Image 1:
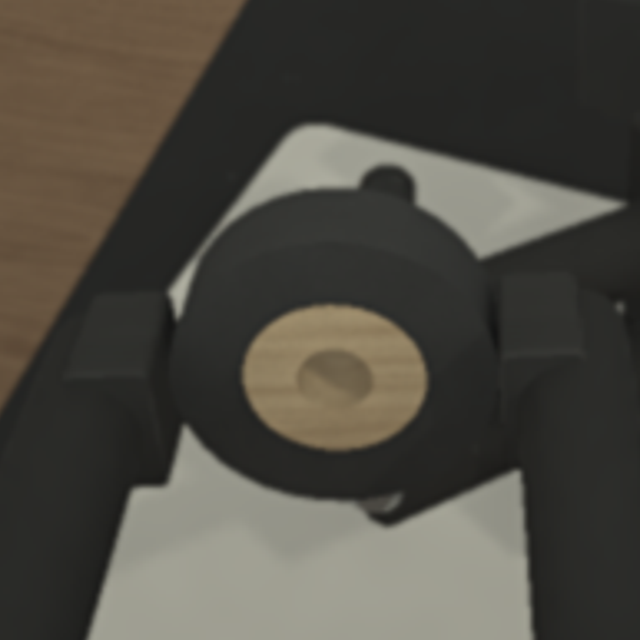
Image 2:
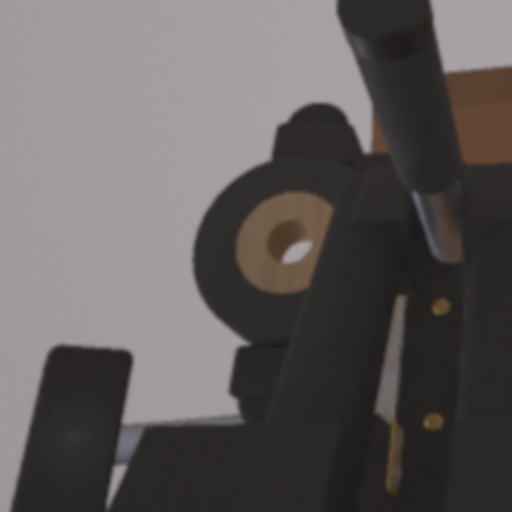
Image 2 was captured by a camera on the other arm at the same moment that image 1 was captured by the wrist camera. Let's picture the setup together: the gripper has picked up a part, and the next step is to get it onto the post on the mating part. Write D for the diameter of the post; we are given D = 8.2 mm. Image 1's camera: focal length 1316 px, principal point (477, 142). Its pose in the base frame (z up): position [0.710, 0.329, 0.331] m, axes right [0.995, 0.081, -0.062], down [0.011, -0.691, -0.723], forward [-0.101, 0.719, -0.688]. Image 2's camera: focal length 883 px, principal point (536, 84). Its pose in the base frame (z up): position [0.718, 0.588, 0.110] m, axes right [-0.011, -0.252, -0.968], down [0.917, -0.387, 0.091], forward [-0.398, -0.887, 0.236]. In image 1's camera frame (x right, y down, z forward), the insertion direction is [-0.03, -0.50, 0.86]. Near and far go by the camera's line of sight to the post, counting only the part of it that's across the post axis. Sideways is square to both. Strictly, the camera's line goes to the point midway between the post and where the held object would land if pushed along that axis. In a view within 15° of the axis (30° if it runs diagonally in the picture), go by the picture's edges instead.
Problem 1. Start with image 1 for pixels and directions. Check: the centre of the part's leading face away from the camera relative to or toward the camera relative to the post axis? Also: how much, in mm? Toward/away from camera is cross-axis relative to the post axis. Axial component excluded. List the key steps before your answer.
Image 1: leading end at (342, 315), post at (372, 500)
Image 2: leading end at (289, 241), post at (453, 245)
Let g be the gap along the axis, d the offset away from image 1's camera, and s the offset to the right in image 1
s ≈ -5.6 mm
In image 1 it looks -22.4 mm out along the axis: 0.71 g + 0.7 d + 0.01 s = -22.4
In image 2 it looks -30.9 mm across the axis (right is positive): 0.98 d - 0.19 s = -30.9
Solving: g = 0.7 mm, d = -32.6 mm
Answer: Toward, 32.6 mm
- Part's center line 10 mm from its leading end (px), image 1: (336, 365)
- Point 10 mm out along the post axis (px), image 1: (370, 555)
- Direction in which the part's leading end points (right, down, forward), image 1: [-0.02, -0.49, 0.87]
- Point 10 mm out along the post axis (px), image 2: (458, 263)
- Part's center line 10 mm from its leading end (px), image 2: (301, 257)
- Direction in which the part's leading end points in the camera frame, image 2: [0.00, -0.50, -0.87]
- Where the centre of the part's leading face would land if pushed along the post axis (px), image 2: (288, 239)
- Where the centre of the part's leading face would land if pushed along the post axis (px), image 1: (342, 312)
